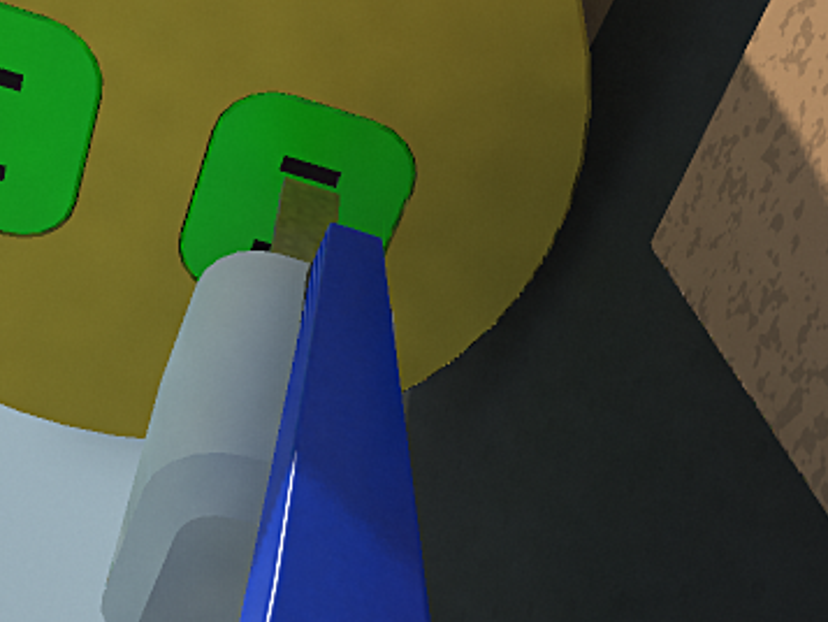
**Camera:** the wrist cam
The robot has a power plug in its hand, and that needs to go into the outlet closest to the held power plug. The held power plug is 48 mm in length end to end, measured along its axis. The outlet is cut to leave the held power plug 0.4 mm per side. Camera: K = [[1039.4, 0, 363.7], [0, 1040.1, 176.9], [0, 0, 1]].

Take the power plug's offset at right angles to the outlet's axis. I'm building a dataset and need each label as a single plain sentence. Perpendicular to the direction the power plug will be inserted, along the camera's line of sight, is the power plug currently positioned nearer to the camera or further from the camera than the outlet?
It is positioned nearer to the camera.
